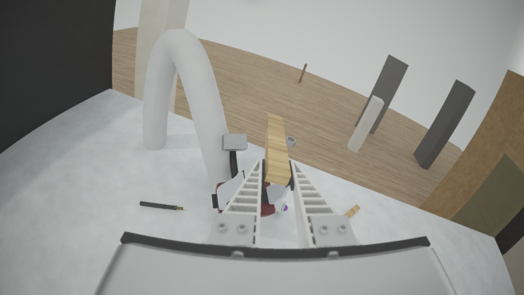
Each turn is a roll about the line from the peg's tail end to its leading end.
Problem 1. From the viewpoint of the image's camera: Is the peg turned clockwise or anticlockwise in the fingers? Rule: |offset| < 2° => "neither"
clockwise

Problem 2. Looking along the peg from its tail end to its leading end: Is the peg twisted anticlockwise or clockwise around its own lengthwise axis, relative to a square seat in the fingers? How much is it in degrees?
14° clockwise

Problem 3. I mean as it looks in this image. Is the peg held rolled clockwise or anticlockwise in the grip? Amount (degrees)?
14° clockwise
